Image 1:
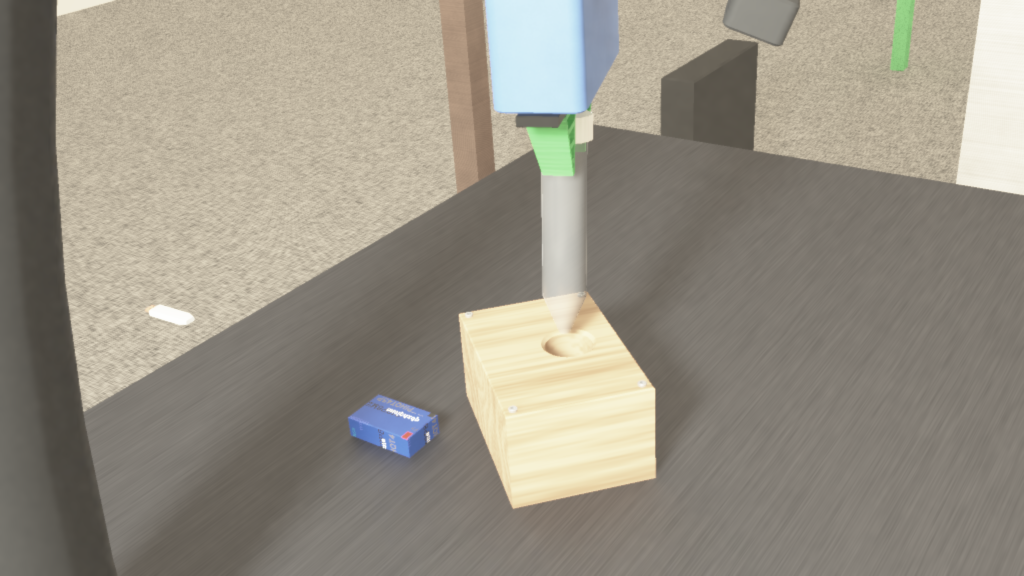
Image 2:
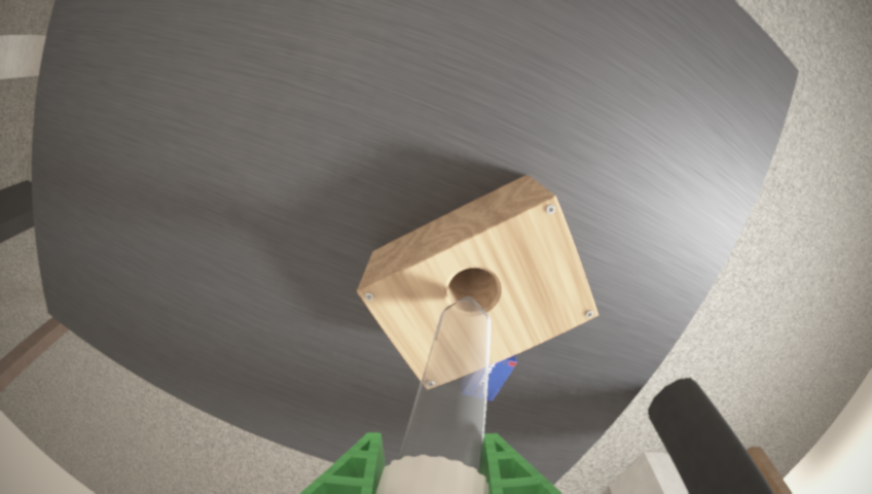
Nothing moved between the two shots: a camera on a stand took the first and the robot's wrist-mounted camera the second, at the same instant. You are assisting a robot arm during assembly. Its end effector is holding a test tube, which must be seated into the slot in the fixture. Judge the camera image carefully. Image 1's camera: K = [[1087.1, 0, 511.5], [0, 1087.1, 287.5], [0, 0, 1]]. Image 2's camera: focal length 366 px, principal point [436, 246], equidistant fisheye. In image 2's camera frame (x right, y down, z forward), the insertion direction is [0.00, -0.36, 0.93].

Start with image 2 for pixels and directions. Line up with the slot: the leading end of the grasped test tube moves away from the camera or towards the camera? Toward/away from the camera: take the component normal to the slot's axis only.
Towards
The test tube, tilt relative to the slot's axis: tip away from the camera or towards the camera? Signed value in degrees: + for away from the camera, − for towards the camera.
2
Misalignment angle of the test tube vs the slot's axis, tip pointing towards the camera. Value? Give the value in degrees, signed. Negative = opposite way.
-2
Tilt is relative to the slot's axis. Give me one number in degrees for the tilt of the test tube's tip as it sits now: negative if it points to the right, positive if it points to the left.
-9°
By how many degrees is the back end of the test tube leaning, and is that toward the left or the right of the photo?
9°, toward the left.
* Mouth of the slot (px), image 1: [568, 342]
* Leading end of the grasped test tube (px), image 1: [564, 331]
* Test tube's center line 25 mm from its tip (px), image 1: [564, 292]
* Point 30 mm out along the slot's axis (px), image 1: [566, 298]
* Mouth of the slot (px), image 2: [473, 292]
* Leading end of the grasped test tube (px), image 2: [468, 301]
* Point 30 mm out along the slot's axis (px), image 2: [478, 320]
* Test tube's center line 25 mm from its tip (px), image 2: [464, 325]
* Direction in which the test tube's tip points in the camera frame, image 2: [0.16, -0.35, 0.92]
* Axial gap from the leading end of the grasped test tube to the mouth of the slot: 5.7 mm
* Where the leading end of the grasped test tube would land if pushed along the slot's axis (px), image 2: [467, 296]
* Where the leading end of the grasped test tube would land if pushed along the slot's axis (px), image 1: [565, 339]
